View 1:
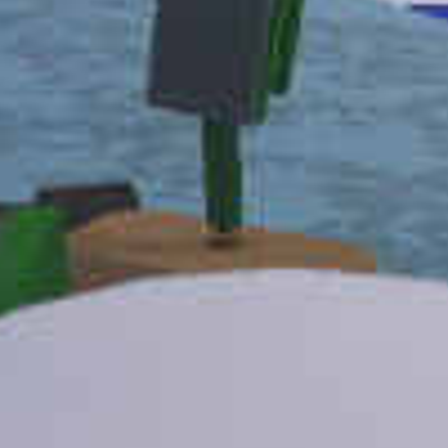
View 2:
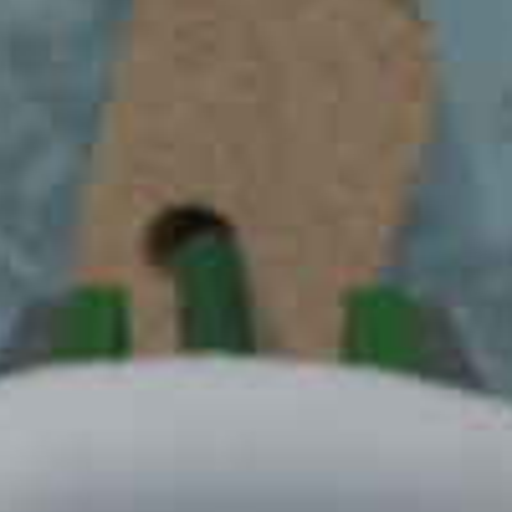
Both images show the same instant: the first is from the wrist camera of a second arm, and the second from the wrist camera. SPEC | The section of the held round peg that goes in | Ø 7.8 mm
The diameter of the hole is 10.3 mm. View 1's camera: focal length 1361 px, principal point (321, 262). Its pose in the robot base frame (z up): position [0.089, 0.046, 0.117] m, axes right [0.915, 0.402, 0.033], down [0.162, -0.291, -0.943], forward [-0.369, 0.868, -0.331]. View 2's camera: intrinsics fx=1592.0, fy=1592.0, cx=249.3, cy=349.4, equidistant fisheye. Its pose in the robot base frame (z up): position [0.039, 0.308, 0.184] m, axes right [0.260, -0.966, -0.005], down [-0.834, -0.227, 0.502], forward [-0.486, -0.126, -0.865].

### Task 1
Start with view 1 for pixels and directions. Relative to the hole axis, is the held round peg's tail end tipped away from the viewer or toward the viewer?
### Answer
Toward
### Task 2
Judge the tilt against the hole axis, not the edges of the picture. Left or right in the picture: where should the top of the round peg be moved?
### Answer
Right
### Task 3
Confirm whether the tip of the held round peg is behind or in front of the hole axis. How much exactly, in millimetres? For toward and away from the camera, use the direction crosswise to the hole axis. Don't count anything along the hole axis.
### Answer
In front, 2.1 mm
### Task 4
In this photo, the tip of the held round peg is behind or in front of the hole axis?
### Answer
In front
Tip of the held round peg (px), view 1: (225, 232)
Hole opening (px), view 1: (222, 241)
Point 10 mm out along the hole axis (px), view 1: (222, 197)
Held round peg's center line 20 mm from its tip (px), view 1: (221, 143)
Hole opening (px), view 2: (191, 249)
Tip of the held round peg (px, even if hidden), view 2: (207, 251)
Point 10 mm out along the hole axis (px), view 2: (187, 291)
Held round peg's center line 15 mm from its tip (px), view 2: (215, 321)
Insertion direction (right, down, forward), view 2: [0.00, -0.50, 0.86]
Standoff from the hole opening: 2.8 mm
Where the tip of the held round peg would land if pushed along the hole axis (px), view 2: (208, 240)
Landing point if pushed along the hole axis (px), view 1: (225, 244)
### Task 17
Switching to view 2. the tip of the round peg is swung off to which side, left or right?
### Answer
left
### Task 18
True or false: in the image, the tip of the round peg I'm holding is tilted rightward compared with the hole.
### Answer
False
